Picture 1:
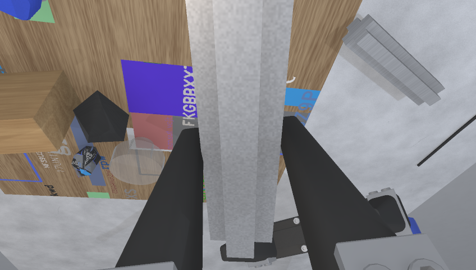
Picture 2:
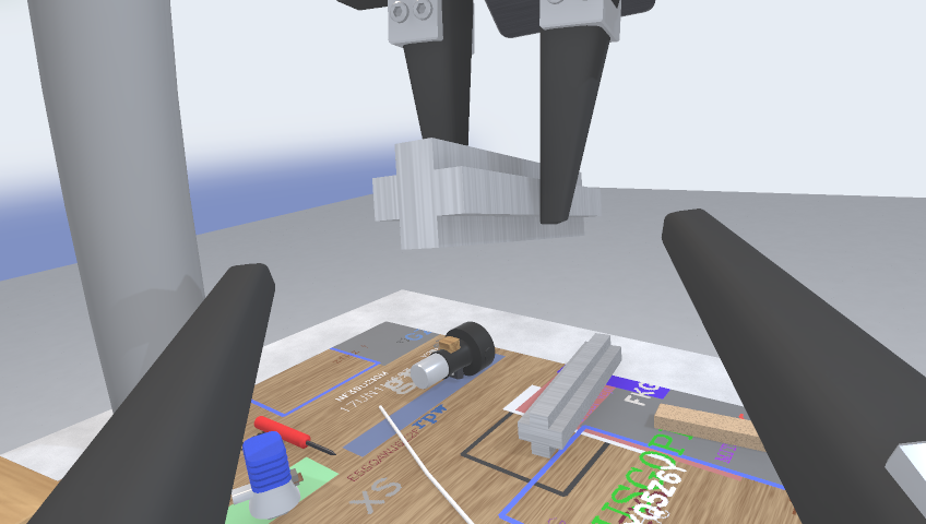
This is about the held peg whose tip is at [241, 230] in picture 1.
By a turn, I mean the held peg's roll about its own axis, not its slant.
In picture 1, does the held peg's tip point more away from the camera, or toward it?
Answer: Away
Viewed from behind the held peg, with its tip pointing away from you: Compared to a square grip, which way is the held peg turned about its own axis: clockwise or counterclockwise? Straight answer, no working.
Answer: Clockwise
